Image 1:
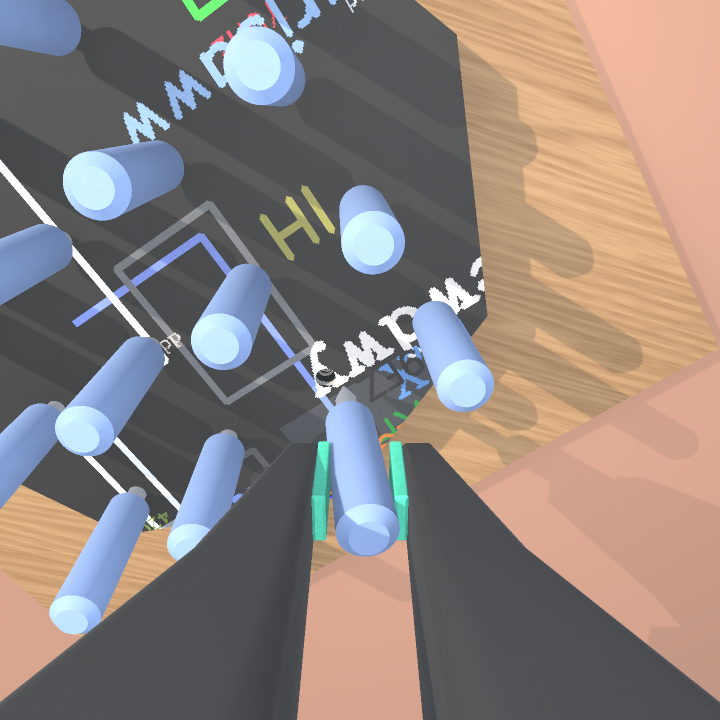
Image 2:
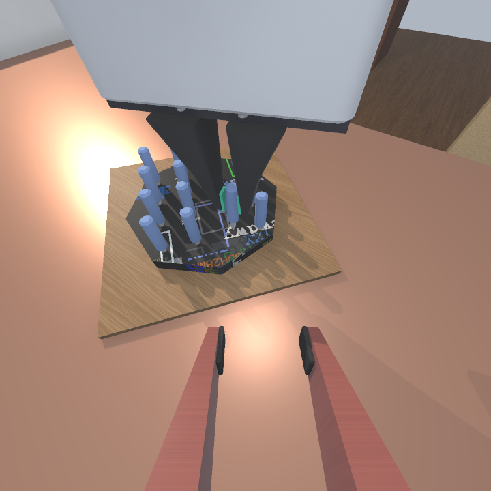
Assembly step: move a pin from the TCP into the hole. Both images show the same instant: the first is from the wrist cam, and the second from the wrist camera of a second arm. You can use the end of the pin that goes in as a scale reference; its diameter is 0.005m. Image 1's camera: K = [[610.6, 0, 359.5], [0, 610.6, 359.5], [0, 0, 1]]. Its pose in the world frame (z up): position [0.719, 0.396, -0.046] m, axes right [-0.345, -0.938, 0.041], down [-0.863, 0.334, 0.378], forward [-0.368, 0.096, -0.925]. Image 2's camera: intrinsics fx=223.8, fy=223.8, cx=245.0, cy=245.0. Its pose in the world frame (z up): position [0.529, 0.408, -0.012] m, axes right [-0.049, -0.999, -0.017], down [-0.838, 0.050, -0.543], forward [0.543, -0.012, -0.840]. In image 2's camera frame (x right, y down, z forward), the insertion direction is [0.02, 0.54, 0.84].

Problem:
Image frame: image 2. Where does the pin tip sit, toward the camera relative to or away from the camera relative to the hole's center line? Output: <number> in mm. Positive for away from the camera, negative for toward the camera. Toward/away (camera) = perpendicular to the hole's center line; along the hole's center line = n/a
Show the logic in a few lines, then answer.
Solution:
Image 2: tip at (233, 230), hole at (229, 234)
Image 1: tip at (343, 387), hole at (325, 377)
Let g be the gap along the axis, d the offset away from image 2's camera, and s the offset to the right in image 2
s ≈ 4.6 mm
In image 2 it looks 4.0 mm out along the axis: 0.59 g + 0.81 d - 0.01 s = 4.0
In image 1 it looks 2.3 mm out along the axis: 0.41 g - 0.81 d - 0.42 s = 2.3
Solving: g = 8.3 mm, d = -1.0 mm
Answer: -1.0

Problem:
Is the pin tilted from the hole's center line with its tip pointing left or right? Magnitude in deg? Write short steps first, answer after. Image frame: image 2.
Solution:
Tip at (233, 230)
50 mm back along its center line: (232, 192)
If it were straight, that would be at (229, 191)
The difference has a component of 3.0 px right
At about 1.3 px/mm, that's 3.0 / 1.3 = 2.3 mm
Its back end leans asin(2.3 / 50) = 3° that way, so its tip points left
Answer: 3° left

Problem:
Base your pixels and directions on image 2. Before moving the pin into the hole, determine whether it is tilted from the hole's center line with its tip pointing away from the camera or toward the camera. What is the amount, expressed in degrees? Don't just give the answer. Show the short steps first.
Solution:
If it were straight, the pin would be seen about 37° from end-on
It's seen about 35° from end-on
Its back end leans 37 - 35 = 2° toward the camera, so its tip points away from the camera
Answer: 2° away
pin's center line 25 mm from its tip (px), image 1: (352, 438)
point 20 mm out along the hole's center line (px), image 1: (324, 412)
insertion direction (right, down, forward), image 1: [-0.04, -0.38, 0.92]
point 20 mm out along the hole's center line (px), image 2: (227, 222)
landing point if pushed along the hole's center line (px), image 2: (233, 235)
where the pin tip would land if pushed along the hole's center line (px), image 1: (343, 374)

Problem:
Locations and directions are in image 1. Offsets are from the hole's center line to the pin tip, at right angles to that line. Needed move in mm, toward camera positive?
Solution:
-1.1 mm

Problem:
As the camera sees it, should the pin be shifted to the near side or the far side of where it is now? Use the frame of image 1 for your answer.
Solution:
the far side
